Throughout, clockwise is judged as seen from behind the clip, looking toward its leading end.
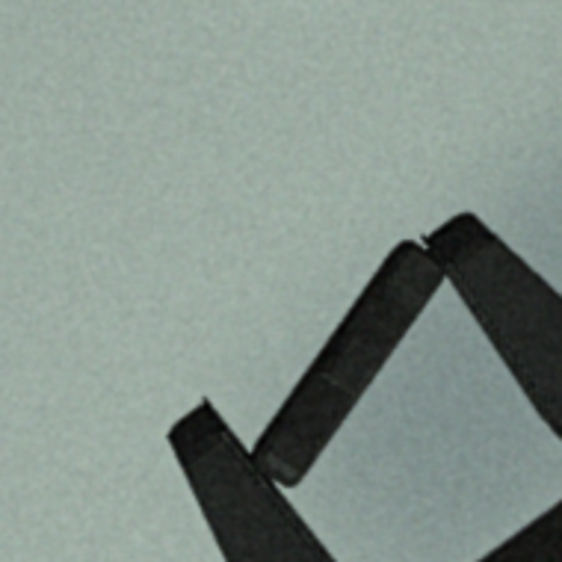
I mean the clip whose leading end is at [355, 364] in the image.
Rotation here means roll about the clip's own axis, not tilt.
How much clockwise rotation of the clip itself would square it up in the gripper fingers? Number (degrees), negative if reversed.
-18

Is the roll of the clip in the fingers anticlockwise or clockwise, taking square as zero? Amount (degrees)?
clockwise, 18°
